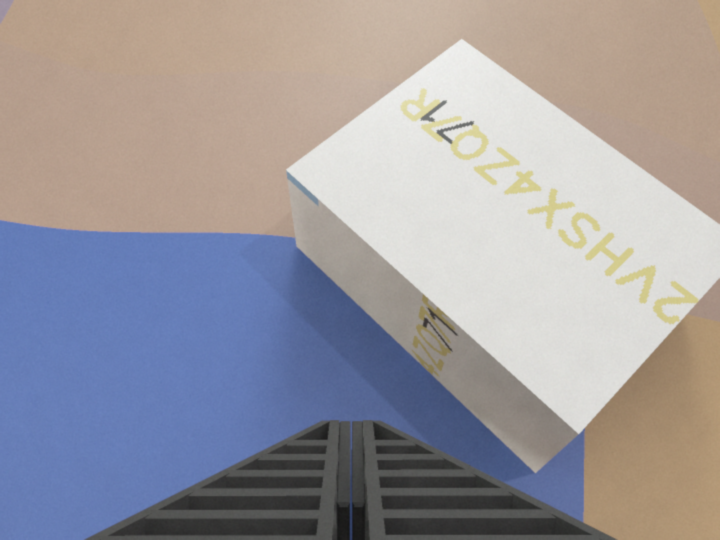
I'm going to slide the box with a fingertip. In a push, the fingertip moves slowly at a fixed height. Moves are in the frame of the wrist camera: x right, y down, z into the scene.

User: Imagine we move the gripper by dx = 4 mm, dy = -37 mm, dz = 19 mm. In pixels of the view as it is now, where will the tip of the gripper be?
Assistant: (372, 242)

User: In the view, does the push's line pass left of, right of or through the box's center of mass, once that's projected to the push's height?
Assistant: Left of it

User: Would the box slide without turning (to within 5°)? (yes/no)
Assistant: no

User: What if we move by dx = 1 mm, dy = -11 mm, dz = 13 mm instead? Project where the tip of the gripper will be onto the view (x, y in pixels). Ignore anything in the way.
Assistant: (356, 376)

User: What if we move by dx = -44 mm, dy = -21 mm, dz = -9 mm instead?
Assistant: (77, 332)

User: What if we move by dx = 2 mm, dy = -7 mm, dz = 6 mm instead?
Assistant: (362, 401)

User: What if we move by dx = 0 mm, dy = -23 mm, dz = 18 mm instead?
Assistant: (351, 312)
